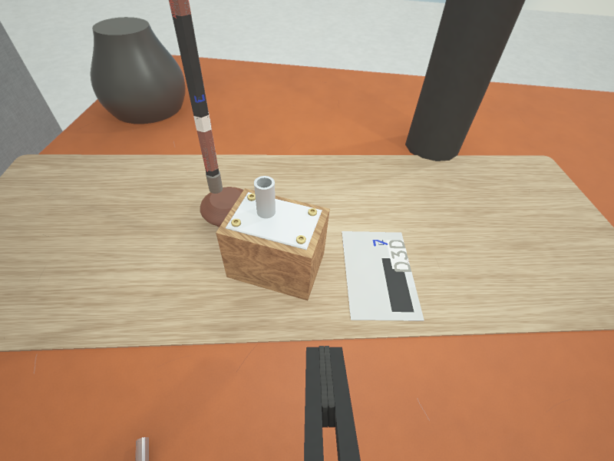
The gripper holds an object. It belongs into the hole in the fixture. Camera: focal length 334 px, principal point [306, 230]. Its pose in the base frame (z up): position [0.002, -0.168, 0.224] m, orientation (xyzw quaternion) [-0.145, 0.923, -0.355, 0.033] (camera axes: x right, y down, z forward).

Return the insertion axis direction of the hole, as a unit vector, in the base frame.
[0.00, 0.00, -1.00]
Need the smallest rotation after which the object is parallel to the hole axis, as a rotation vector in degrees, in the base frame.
[2, 2, 0]
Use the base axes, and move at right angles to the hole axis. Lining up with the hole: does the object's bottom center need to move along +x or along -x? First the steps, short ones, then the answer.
Move right ≈ 30.4 mm, along [-0.87, -0.49, 0.00]
Move farther from the camera ≈ 3.4 mm, along [0.49, -0.87, 0.00]
x: 30.4 × -0.87 + 3.4 × 0.49 = -24.8 mm
=> -x
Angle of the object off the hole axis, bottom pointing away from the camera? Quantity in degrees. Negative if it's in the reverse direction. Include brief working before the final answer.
Bottom at [216, 190]
50 mm back along its center line: [202, 118]
If it were straight, that would be at [200, 115]
The difference has a component of 2.1 px closer to the camera
At about 1.02 px/mm, that's 2.1 / 1.02 = 2.1 mm
Its top leans asin(2.1 / 50) = 2° that way, so its bottom points farther from the camera
=> 2
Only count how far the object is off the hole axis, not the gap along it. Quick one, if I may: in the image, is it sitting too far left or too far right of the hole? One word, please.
left
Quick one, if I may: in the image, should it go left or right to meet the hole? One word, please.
right
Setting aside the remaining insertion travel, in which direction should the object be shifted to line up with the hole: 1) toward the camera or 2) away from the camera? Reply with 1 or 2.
2
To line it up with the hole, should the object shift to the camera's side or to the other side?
the other side
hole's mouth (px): [264, 182]
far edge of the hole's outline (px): [263, 177]
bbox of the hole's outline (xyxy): [256, 177, 271, 187]
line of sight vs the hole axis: 50°
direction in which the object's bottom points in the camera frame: [-0.07, 0.64, 0.77]
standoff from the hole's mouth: 1.1 mm
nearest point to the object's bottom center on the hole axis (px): [264, 181]
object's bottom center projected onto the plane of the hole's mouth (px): [216, 191]
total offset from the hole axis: 30.6 mm
